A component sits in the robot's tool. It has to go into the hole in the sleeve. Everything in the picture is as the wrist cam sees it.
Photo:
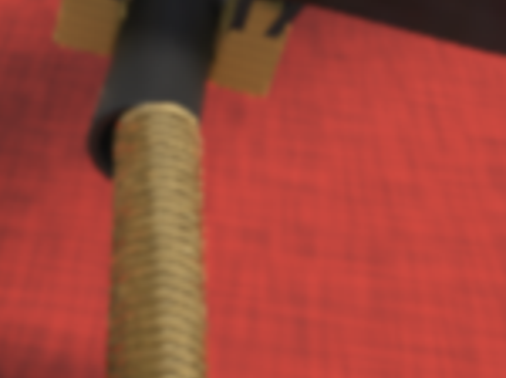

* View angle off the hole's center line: 36°
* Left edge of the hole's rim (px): (97, 139)
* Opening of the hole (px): (140, 149)

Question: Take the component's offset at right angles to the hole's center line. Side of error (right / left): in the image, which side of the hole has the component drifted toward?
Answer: Right

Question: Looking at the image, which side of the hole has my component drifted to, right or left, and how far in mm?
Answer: Right, 2 mm
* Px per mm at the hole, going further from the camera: 6.7
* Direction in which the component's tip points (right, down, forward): [0.00, -0.65, 0.76]
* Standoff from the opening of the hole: 2 mm

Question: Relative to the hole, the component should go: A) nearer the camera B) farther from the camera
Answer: B

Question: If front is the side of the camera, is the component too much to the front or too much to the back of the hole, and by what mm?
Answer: Too much to the front, 5 mm.

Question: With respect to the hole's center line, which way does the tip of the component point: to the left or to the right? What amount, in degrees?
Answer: Left, 9°

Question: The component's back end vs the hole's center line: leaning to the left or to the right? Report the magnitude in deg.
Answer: Right, 9°
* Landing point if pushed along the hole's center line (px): (160, 120)
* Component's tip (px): (158, 132)
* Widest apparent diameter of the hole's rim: 87 px
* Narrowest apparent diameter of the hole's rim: 71 px
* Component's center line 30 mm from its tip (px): (156, 351)

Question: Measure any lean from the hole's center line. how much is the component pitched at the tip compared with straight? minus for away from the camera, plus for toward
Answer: +9°
